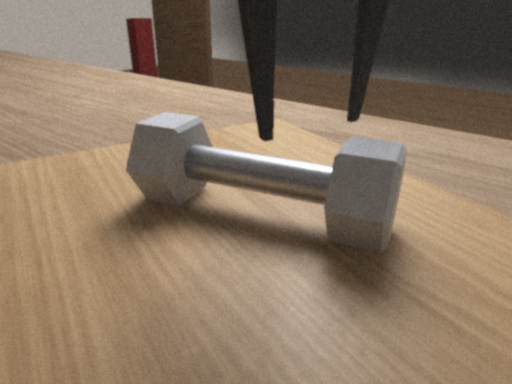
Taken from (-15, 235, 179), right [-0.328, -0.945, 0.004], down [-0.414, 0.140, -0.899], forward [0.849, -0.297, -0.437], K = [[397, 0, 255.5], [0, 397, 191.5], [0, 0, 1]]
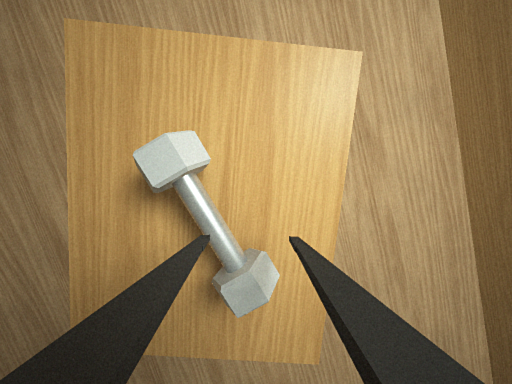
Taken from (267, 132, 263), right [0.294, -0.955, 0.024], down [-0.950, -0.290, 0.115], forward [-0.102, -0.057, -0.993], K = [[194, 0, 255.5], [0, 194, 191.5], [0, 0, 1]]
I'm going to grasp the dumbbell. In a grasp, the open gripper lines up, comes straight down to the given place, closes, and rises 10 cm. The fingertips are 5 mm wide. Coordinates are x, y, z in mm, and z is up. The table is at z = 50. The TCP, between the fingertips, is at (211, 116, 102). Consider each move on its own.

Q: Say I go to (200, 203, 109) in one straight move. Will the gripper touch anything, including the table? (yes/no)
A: no

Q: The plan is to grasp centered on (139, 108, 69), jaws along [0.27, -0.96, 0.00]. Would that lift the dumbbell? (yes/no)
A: no

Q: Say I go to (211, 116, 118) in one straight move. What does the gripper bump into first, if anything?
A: Nothing

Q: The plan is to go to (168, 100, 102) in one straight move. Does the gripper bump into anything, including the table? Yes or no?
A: No

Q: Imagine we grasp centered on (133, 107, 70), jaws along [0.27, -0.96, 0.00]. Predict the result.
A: It slips out as the fingers close.

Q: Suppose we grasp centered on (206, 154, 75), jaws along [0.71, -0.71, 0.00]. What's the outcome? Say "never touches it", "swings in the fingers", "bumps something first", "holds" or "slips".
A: holds

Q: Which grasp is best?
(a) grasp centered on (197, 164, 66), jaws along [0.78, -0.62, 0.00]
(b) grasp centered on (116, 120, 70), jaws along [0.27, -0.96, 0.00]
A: (a)
